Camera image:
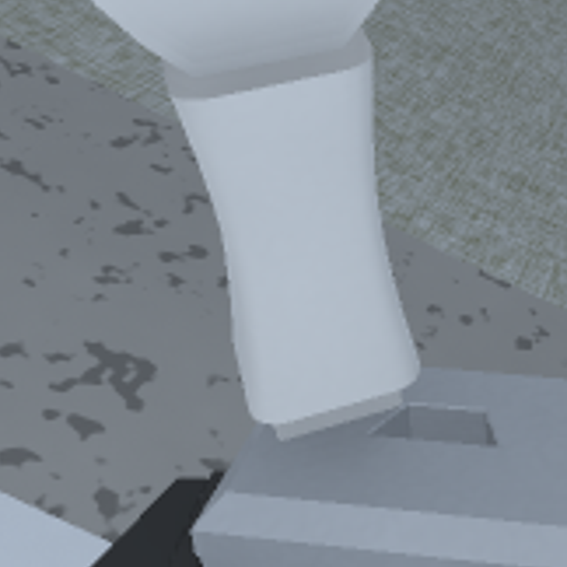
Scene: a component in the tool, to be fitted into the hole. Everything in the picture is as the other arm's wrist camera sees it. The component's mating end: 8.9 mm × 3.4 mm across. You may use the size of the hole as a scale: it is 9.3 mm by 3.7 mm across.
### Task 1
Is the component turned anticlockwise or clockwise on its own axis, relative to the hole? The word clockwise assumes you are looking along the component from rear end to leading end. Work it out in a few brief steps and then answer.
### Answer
Across its leading end, its midline runs from [277, 425] to [394, 391]
Matched to the hole, that would run from [280, 404] to [393, 413]
So it's rolled about 30° anticlockwise
Answer: Anticlockwise
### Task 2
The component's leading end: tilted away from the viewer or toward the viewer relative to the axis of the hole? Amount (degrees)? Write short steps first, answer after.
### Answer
If it were straight, the component would be seen about 53° from end-on
It's seen about 48° from end-on
Its rear end leans 53 - 48 = 5° toward the viewer, so its leading end points away from the viewer
Answer: 5° away
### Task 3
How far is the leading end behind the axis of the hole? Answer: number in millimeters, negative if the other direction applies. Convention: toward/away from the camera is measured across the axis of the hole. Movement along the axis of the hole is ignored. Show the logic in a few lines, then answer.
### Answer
Leading end at [336, 408], hole at [439, 422]
Gap along the axis ≈ 0.6 mm
Pushed straight in, it lands at [337, 414]
Its miss has a component of 21.8 px away from the viewer
Scale that way ≈ 8.77 px/mm
Offset = 21.8 / 8.77 = 2.5 mm
Answer: 2.5
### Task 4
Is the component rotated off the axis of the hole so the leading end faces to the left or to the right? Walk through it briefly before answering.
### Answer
Leading end at [336, 408]
30 mm back along its center line: [260, 31]
If it were straight, that would be at [286, 11]
The difference has a component of 25.7 px to the left
At about 17.26 px/mm, that's 25.7 / 17.26 = 1.5 mm
Its rear end leans asin(1.5 / 30) = 3° that way, so its leading end points to the right
Answer: Right
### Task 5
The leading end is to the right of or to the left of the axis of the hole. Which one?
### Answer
Left
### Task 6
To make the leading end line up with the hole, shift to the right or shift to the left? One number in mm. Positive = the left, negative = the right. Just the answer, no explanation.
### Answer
-7.1
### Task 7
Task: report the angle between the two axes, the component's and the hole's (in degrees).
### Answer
6
